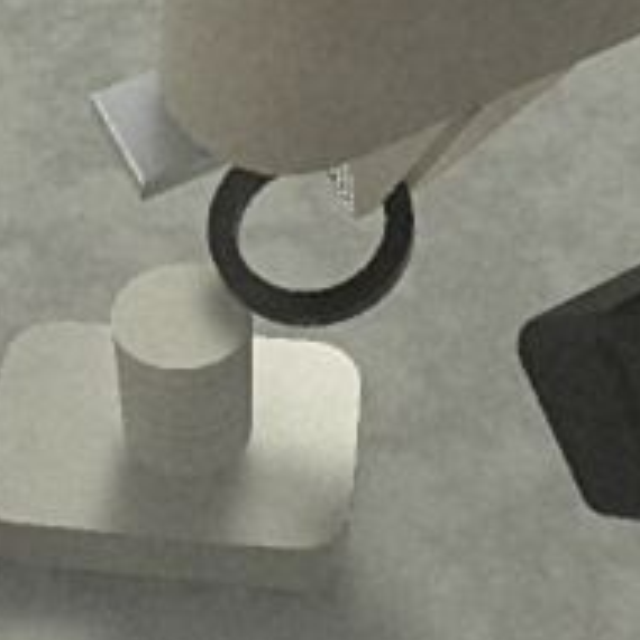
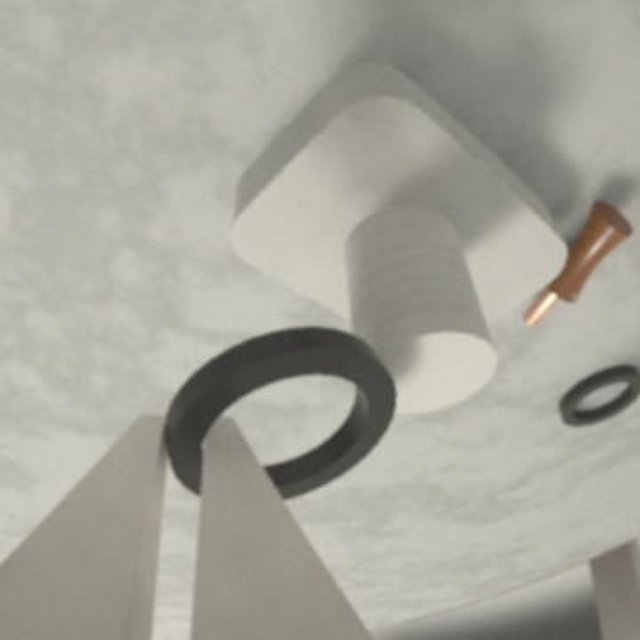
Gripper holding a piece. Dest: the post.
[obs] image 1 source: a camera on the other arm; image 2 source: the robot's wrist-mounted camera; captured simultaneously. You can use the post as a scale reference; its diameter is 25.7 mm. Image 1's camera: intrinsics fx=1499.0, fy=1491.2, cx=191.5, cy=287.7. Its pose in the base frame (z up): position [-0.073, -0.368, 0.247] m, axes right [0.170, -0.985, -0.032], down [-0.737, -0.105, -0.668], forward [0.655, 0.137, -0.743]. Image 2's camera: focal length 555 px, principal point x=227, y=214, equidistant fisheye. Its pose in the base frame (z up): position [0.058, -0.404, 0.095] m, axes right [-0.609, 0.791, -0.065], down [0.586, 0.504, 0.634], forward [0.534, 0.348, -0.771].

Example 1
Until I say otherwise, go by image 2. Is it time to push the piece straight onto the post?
No. Swing the piece's back end 19.1° left and 7.9° away from the camera, pivoting on its leading end. Move the piece 26.0 mm right and 7.0 mm away from the camera. Then push it straight on.

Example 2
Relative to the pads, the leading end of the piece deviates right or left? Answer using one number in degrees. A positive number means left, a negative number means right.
+13.7
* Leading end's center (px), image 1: x=312, y=233
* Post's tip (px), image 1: x=181, y=314
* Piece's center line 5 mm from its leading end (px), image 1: x=309, y=221
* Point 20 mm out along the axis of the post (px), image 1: x=177, y=239
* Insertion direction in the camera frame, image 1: [0.03, 0.67, 0.74]
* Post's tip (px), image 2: x=428, y=377
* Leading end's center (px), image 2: x=278, y=414
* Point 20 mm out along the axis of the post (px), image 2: x=445, y=478
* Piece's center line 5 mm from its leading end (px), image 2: x=287, y=437
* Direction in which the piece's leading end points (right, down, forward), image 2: [-0.23, -0.45, 0.86]
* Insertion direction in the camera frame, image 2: [0.07, -0.63, 0.77]
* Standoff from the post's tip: 8.4 mm
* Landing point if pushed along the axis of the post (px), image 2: x=278, y=372
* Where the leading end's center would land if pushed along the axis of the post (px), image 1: x=311, y=264
